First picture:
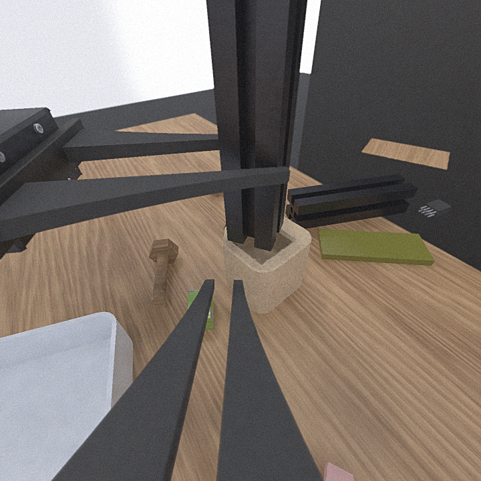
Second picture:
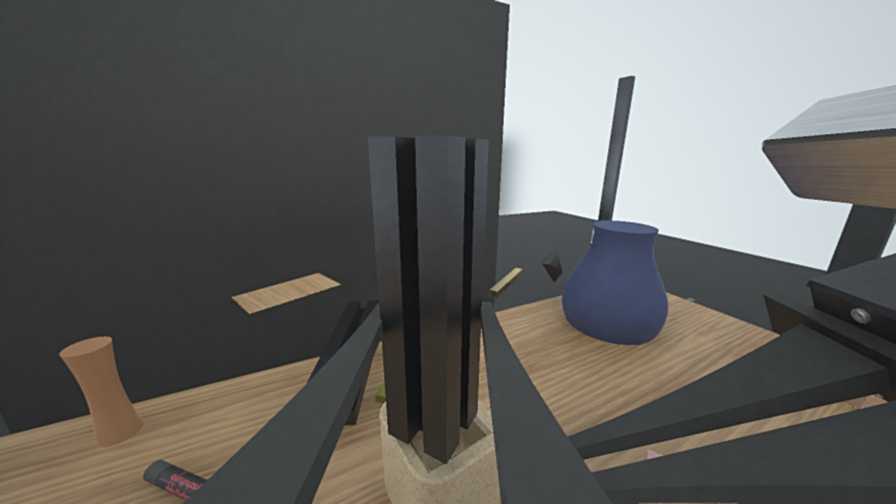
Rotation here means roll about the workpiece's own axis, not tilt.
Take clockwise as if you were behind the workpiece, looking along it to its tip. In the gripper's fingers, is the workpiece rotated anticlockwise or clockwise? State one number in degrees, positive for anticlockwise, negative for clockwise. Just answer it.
-28
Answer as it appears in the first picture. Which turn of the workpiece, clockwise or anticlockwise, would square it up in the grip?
Anticlockwise
